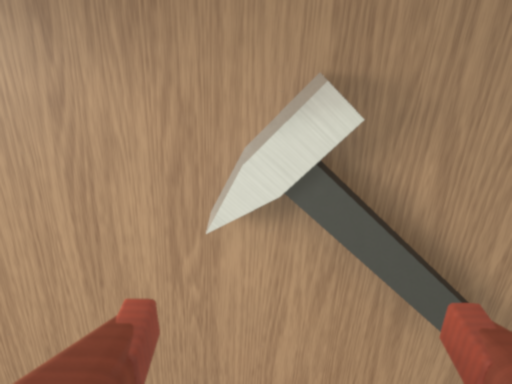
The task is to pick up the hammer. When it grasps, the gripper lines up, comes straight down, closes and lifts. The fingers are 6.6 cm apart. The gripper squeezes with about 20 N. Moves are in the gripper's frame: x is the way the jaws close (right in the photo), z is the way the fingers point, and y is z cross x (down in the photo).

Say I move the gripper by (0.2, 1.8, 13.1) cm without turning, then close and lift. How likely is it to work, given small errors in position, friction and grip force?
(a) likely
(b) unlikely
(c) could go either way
c
